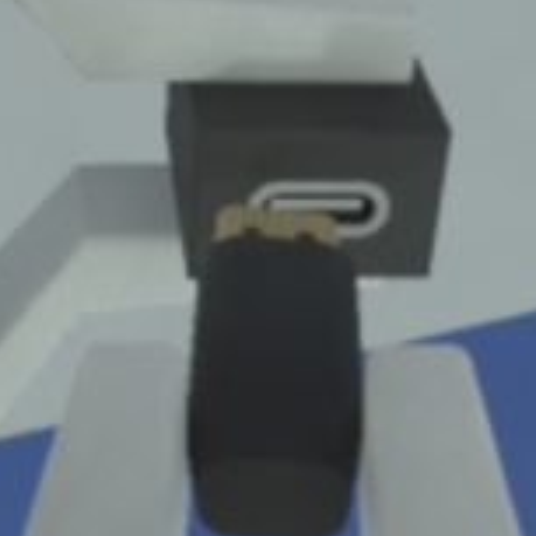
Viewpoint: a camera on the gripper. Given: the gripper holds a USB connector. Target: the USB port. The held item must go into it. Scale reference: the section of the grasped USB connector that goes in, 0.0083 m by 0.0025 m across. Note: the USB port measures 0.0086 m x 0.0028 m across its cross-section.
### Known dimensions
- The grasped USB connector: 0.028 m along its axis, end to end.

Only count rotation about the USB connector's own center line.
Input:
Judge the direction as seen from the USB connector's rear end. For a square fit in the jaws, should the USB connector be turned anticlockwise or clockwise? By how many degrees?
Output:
6° anticlockwise
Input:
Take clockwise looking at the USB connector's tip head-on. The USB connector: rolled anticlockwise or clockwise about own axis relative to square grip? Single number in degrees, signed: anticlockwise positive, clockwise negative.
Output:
6
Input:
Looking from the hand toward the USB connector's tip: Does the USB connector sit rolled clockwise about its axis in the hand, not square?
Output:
yes
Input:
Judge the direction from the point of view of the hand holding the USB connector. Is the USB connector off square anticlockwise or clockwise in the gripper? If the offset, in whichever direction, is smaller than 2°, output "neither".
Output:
clockwise
